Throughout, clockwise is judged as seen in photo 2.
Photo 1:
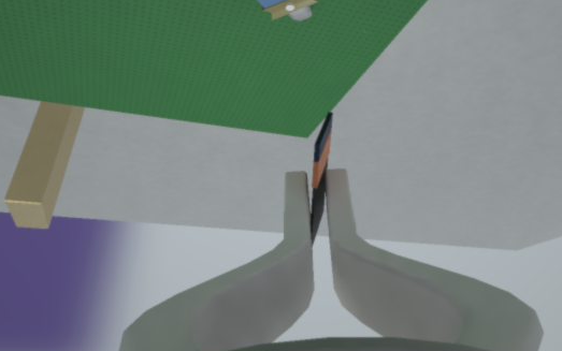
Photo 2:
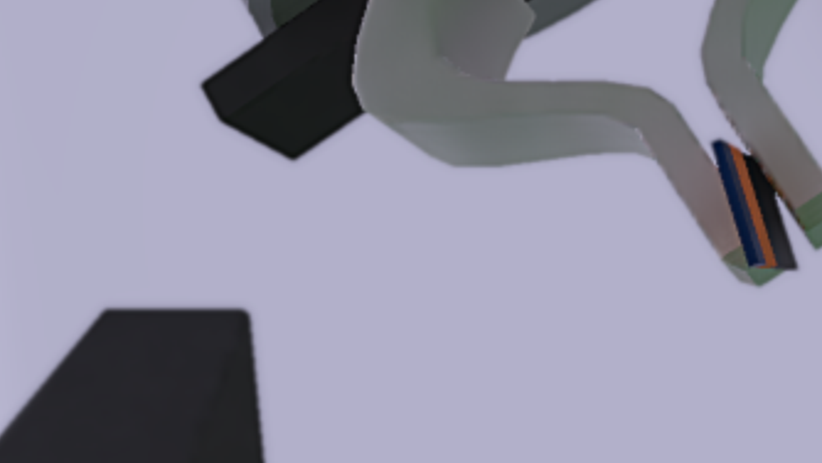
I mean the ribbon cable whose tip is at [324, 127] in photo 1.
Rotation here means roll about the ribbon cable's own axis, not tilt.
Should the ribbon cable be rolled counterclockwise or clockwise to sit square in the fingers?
Counterclockwise

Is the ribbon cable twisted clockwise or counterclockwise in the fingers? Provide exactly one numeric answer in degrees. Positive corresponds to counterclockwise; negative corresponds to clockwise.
-16
